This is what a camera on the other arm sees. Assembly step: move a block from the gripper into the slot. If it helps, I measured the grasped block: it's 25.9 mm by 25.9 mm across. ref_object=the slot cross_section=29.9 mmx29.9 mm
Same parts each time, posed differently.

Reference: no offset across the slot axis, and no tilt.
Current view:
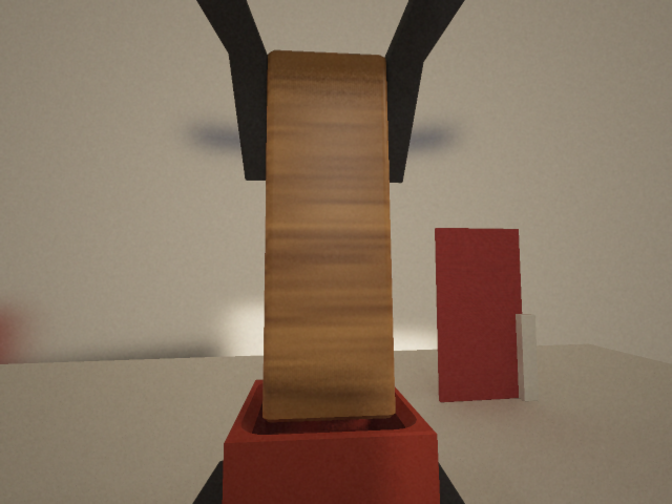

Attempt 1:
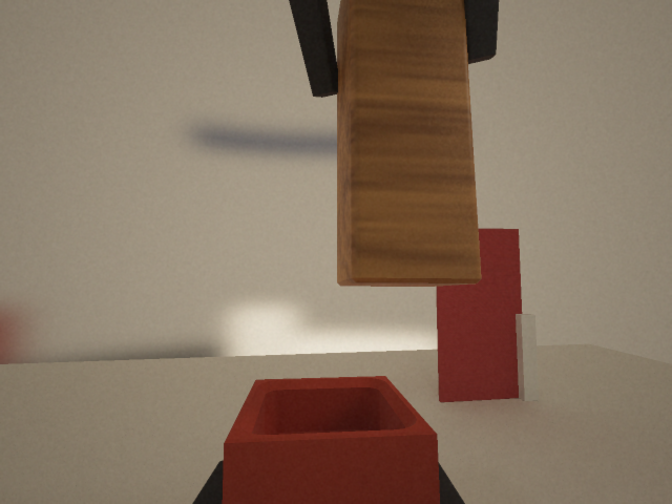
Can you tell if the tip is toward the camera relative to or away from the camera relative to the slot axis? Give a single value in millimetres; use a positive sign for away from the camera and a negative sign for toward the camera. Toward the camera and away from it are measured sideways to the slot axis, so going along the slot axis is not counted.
-1.4
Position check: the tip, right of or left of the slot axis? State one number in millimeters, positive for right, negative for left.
17.1
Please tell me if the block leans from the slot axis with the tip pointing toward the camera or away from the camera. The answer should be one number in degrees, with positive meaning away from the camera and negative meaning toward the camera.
-2
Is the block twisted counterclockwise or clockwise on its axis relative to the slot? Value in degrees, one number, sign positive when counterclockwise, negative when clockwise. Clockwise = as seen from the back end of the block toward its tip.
1

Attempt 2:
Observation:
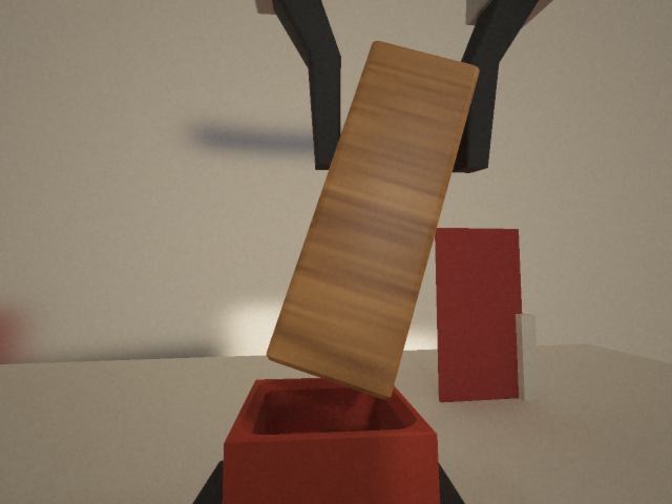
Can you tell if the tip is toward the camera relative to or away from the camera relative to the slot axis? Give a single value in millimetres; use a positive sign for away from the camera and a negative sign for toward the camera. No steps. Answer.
0.0
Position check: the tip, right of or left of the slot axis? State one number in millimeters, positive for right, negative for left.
0.4
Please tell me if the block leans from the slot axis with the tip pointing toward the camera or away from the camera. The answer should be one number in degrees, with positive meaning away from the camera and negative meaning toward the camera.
-4
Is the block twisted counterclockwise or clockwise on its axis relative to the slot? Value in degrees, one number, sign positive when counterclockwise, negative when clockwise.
-6

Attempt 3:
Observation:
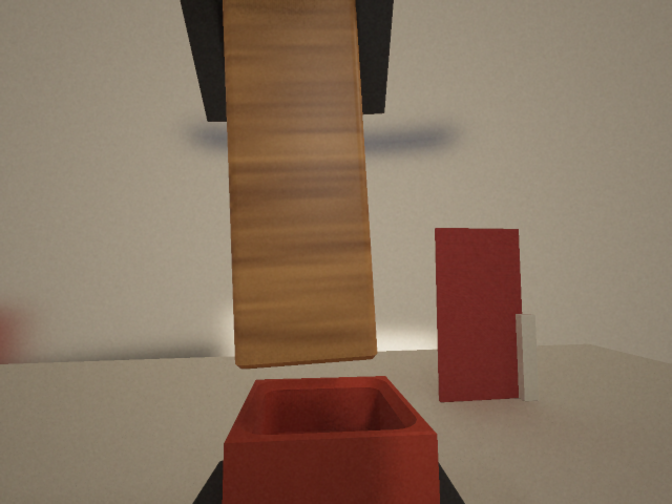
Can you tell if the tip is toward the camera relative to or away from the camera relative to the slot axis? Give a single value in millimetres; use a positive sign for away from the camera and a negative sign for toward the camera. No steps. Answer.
-5.3
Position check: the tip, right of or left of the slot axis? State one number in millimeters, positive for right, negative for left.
-4.2
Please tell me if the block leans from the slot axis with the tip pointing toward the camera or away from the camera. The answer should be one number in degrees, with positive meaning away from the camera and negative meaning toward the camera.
2
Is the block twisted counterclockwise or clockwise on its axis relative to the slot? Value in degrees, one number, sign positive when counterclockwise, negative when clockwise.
0

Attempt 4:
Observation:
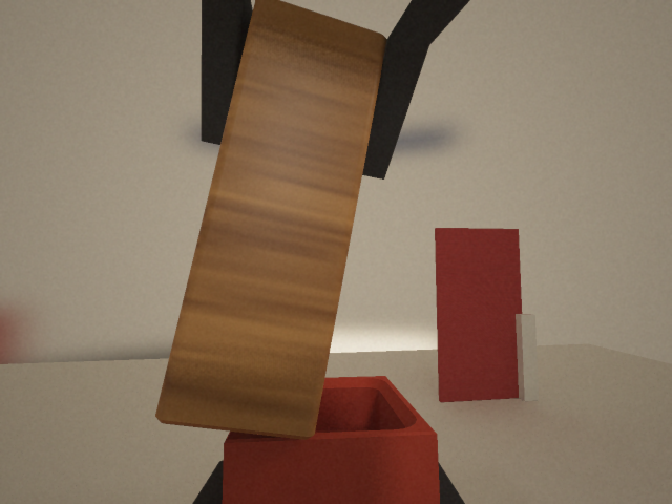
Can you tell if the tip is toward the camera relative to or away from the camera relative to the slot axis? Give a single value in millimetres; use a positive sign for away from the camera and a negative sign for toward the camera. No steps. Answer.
-8.5
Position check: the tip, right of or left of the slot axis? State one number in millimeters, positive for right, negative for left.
-17.6
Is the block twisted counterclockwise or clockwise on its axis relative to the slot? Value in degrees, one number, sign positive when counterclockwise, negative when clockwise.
6

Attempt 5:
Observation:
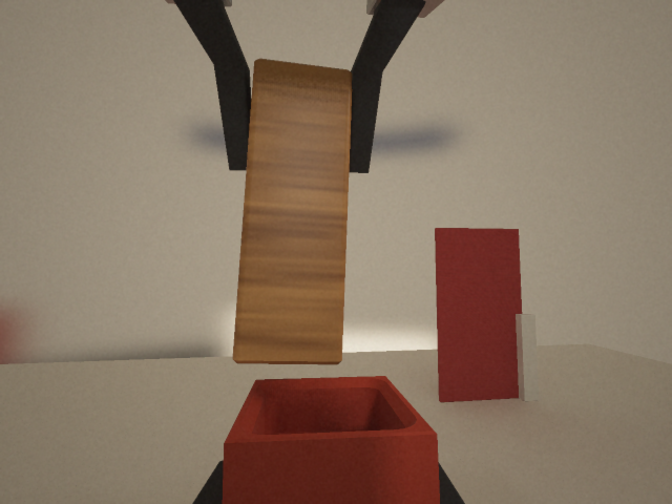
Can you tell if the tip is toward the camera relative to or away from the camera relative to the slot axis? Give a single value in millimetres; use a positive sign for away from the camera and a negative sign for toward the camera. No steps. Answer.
14.4
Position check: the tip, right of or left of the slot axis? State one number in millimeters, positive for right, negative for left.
-9.5
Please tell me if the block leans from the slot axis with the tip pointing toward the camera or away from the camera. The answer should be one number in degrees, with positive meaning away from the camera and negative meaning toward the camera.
0
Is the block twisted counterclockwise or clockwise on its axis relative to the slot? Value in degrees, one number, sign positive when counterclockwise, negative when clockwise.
4

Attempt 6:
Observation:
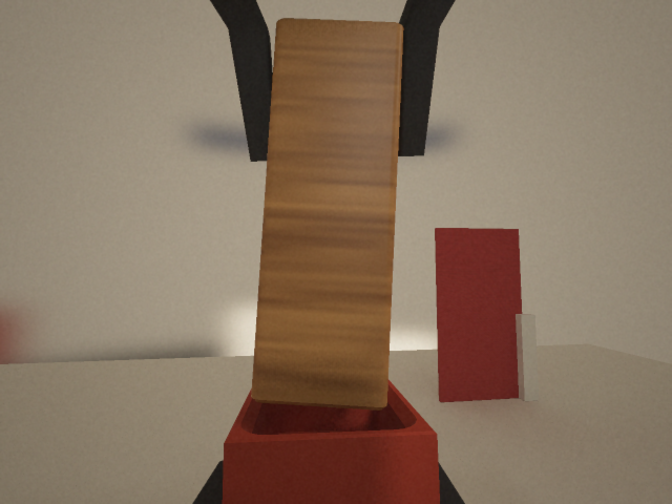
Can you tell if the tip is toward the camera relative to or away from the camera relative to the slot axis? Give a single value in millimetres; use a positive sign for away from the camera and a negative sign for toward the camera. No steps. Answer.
-1.8
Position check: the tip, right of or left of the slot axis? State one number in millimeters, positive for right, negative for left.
-1.1
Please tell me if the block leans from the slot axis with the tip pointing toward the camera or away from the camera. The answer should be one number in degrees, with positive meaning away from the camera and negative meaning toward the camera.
3
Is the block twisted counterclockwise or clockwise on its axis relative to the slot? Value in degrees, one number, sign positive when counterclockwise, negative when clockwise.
-5

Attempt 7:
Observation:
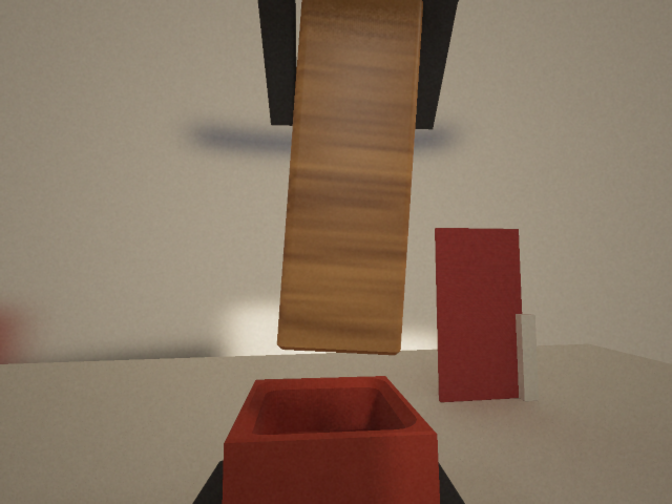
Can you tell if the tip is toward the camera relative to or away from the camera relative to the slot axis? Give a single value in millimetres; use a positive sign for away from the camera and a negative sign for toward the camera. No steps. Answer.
3.2
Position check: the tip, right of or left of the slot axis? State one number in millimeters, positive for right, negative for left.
2.1
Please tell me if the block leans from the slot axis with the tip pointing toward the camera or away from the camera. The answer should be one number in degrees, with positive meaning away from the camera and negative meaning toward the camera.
5
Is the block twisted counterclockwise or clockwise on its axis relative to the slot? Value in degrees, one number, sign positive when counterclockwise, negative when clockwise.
0
